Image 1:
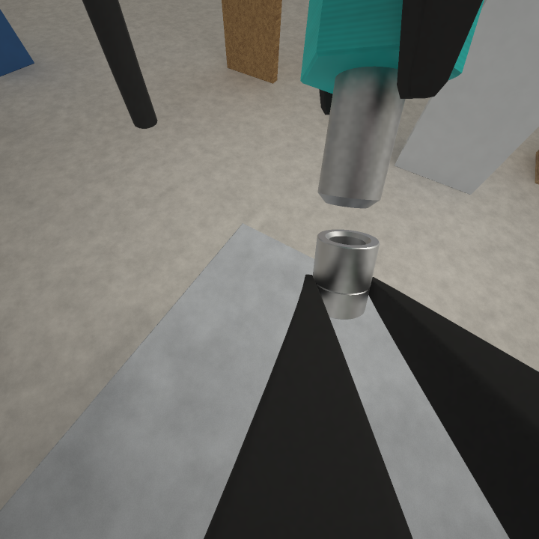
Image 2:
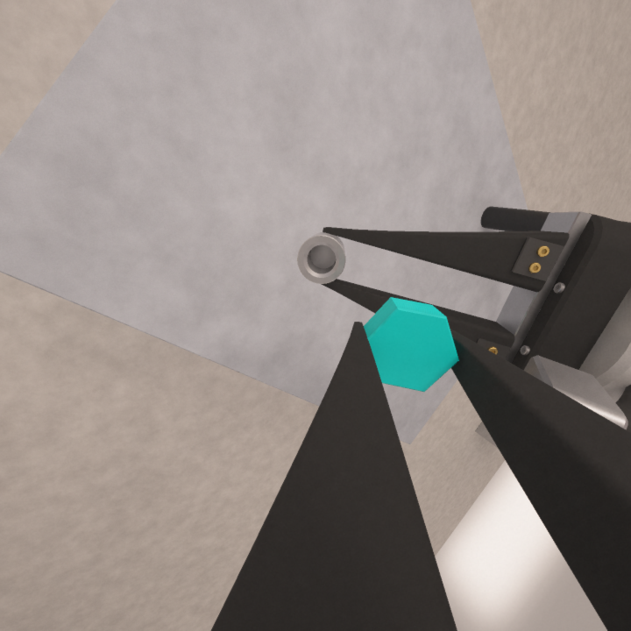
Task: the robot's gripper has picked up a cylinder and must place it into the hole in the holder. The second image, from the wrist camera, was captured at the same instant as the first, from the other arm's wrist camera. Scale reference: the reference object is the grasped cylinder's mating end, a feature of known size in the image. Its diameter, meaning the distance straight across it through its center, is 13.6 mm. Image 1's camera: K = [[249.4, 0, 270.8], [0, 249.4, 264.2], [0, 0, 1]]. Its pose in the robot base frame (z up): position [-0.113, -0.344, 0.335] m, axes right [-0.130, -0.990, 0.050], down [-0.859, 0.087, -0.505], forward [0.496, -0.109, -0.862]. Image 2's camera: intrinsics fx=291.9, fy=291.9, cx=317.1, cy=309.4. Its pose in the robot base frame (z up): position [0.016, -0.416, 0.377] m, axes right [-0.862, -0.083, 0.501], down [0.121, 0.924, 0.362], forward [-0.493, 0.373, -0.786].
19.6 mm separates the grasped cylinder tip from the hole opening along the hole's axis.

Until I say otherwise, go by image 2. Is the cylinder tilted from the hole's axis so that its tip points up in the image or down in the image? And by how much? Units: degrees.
Down, 4°
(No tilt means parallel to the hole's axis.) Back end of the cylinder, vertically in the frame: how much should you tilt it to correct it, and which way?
4°, down
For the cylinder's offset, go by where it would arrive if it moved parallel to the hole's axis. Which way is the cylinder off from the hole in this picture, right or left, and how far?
Right, 33.4 mm
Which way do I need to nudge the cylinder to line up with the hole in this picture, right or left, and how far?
Left, 33.4 mm
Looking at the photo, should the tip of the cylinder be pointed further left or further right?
It should be pointed further left.
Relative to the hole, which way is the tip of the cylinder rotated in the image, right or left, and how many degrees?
Right, 2 degrees
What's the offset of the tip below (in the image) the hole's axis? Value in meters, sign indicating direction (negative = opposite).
0.0219
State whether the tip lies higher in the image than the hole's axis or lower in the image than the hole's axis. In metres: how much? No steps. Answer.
Lower, 0.0219 m
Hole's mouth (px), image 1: (347, 237)
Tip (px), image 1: (346, 204)
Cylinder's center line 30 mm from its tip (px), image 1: (379, 36)
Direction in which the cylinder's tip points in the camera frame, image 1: [-0.09, 0.93, 0.36]
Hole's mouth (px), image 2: (321, 260)
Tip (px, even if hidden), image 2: (393, 317)
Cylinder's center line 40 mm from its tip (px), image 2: (411, 350)
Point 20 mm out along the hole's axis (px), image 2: (318, 266)
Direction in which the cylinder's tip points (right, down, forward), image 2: [0.12, -0.23, 0.97]
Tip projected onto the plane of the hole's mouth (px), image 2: (387, 304)
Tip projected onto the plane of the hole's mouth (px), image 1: (334, 281)
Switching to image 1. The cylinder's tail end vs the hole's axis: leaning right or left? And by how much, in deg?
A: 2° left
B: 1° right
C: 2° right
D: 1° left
C
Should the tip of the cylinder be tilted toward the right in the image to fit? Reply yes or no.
yes
